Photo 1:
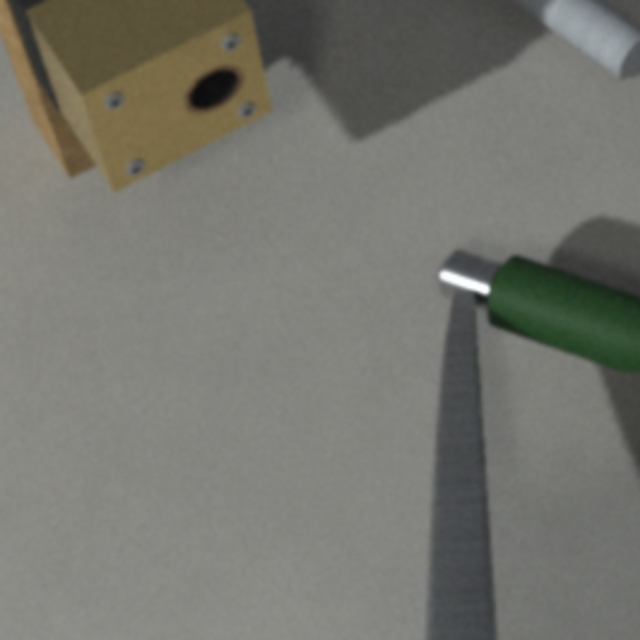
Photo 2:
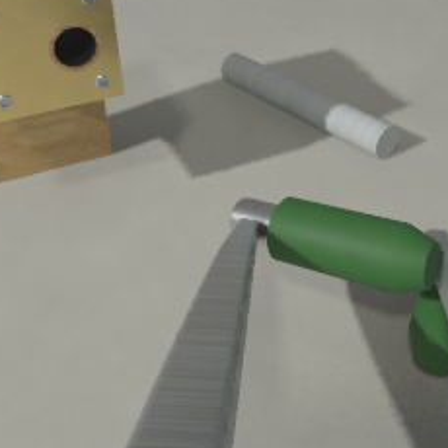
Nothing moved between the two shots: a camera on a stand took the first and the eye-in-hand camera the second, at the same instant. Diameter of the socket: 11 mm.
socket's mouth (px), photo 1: (213, 89)
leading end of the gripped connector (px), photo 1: (446, 270)
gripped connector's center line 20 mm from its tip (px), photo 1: (531, 300)
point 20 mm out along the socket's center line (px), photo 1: (262, 160)
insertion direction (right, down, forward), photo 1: [-0.56, -0.70, 0.45]
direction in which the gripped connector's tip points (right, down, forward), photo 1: [-0.89, -0.28, 0.36]
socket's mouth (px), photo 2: (75, 47)
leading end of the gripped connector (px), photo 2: (238, 216)
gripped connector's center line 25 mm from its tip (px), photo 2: (325, 238)
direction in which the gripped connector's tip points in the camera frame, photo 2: [-0.83, -0.13, 0.54]
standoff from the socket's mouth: 42 mm
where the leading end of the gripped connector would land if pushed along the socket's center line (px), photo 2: (180, 138)
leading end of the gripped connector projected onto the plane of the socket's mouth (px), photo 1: (343, 128)
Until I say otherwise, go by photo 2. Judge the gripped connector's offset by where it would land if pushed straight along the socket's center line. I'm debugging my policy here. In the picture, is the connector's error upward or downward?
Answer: Downward
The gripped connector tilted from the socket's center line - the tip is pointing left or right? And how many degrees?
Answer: 29.9° left
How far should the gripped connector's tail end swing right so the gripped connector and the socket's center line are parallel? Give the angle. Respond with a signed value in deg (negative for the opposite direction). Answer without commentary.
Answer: -29.9
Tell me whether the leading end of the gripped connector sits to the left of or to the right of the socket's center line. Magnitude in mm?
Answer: 26 mm right
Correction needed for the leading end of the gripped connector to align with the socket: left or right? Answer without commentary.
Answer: left
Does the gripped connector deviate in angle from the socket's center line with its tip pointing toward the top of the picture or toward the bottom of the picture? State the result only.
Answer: down
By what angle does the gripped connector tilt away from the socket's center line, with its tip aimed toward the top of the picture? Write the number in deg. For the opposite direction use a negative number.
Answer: -8.9
